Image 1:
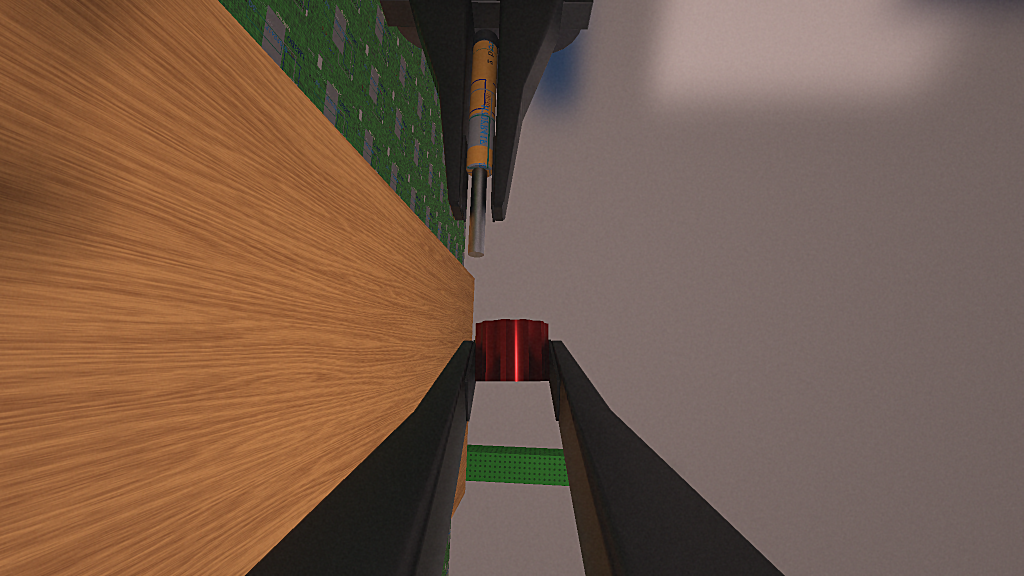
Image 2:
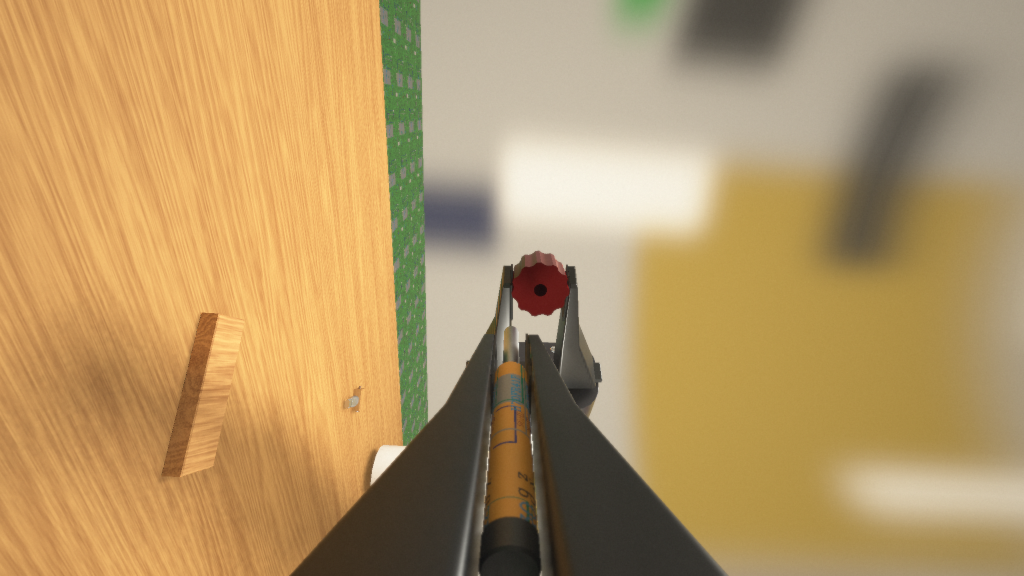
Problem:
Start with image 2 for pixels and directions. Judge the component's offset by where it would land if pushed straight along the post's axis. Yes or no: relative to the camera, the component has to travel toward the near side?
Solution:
No

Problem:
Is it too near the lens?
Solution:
Yes

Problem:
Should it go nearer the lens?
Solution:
No

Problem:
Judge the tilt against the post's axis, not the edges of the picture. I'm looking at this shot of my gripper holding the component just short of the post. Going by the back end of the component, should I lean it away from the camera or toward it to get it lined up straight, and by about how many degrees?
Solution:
Away from the camera, 2°

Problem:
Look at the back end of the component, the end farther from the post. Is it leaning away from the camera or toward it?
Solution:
Toward it

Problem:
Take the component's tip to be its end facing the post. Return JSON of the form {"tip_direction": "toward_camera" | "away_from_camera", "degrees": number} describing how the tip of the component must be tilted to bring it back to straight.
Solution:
{"tip_direction": "toward_camera", "degrees": 2}

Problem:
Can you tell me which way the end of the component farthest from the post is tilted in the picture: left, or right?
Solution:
Right

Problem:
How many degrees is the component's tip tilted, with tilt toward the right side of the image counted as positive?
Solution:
-2°

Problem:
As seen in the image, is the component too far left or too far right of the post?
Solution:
Too far right
